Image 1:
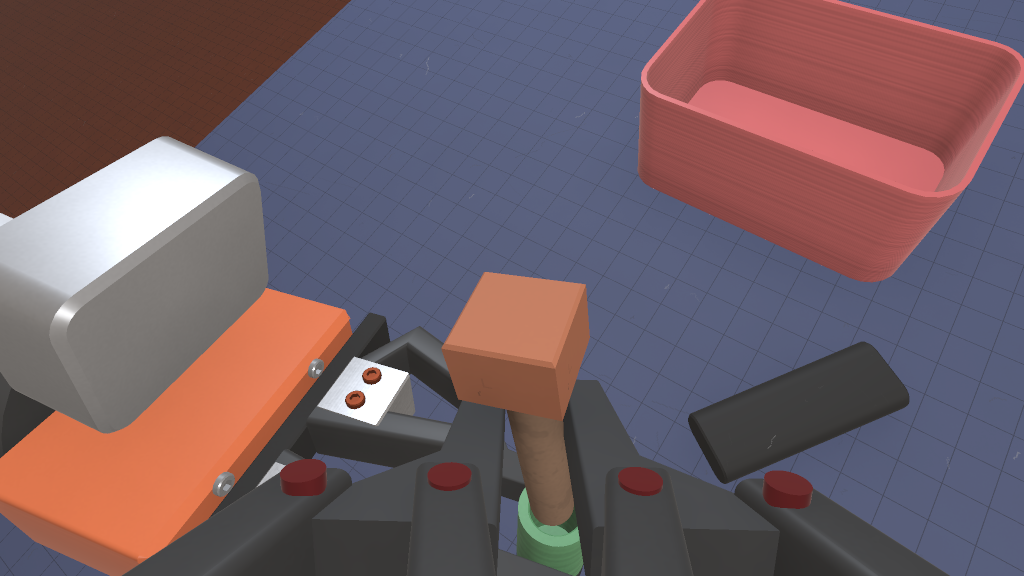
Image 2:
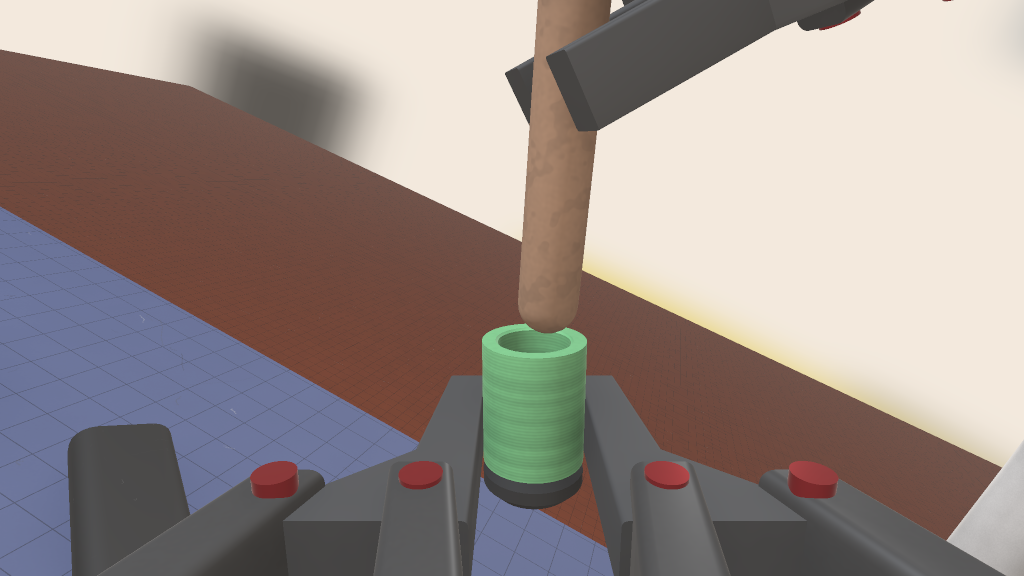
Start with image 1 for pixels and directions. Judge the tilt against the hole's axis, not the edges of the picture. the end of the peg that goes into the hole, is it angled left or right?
right
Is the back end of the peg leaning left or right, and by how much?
Left, 8°
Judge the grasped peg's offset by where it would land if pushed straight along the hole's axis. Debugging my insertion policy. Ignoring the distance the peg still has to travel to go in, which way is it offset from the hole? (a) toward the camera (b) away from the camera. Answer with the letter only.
a
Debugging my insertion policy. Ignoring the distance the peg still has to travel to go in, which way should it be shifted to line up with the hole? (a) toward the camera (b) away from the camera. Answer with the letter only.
b
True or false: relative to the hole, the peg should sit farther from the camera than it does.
True
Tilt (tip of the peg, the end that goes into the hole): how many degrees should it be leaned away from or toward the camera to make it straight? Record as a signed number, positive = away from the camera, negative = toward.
-2°
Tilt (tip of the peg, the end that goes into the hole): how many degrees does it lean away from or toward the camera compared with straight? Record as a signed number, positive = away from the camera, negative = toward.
2°
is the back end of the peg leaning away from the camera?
no
